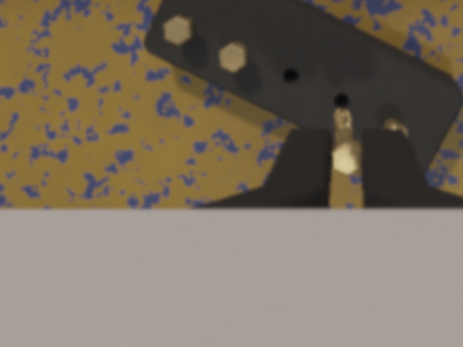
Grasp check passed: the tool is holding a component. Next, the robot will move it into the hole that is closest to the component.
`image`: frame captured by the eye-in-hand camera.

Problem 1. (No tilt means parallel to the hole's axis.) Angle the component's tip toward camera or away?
away
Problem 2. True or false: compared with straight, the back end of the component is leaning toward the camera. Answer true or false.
false
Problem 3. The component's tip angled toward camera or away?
toward
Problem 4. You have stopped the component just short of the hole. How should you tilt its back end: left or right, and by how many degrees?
Left, 3°
